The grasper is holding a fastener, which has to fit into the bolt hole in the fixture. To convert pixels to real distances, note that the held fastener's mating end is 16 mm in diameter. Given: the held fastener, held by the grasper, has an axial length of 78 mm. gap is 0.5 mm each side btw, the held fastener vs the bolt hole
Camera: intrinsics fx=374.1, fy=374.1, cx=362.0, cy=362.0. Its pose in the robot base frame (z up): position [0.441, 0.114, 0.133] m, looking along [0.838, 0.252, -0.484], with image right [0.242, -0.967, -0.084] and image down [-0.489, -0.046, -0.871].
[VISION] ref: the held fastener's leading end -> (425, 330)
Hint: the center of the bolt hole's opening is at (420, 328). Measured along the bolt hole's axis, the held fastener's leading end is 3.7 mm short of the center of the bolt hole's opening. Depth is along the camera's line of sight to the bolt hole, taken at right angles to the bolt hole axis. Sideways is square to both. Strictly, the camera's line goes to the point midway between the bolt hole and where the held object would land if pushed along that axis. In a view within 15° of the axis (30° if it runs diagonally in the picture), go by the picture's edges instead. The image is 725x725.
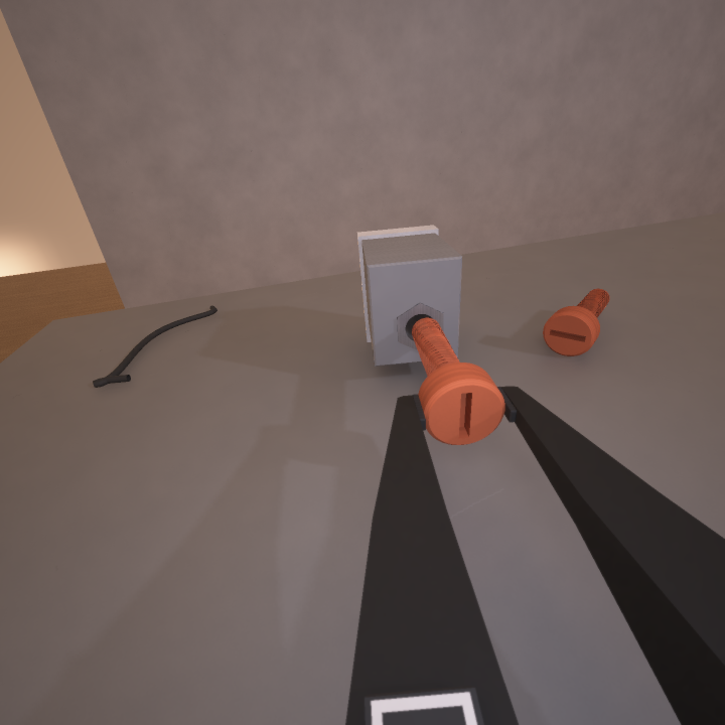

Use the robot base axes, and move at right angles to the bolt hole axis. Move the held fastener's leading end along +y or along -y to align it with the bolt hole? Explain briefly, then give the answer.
Move right ≈ -2.0 mm, along [0.26, -0.89, 0.36]
Move to the far side ≈ -0.7 mm, along [0.10, -0.35, -0.93]
y: -2.0 × -0.89 + -0.7 × -0.35 = 2.0 mm
=> +y
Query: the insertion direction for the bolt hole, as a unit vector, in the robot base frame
[0.96, 0.28, 0.00]
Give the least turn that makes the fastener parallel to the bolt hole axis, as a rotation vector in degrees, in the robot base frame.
[0, 0, 0]
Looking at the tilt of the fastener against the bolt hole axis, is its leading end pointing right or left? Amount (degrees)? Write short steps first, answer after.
Leading end at (425, 330)
50 mm back along its center line: (447, 377)
If it were straight, that would be at (447, 377)
The difference has a component of 0.0 px right
At about 2.35 px/mm, that's 0.0 / 2.35 = 0.0 mm
Its rear end leans asin(0.0 / 50) = 0° that way
=> 0 deg
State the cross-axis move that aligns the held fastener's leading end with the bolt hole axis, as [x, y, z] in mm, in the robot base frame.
[-0.6, 2.1, 0.0]
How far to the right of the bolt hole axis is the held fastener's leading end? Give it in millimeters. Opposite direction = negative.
2.0
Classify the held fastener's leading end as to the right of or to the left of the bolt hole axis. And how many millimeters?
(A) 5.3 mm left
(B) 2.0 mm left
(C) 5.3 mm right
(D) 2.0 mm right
D
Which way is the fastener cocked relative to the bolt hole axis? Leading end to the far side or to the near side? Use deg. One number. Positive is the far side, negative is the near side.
0
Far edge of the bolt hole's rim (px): (426, 340)
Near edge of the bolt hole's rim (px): (414, 315)
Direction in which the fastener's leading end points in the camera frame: [-0.04, -0.48, 0.88]
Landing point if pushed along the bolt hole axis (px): (424, 327)
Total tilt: 0 deg
